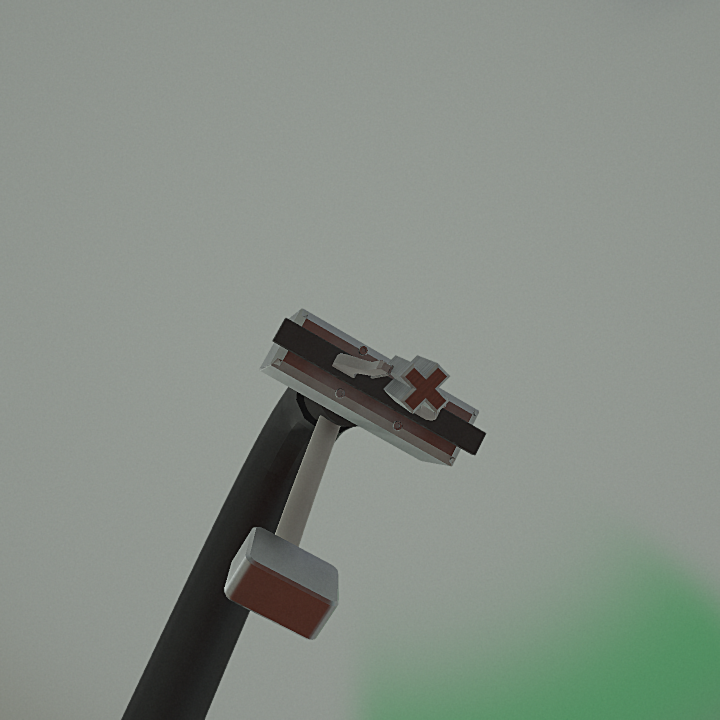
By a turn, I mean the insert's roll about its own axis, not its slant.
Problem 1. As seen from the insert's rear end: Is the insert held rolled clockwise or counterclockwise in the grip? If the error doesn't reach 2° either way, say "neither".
Counterclockwise
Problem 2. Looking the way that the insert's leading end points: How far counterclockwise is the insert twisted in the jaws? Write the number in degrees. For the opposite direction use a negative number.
15.3
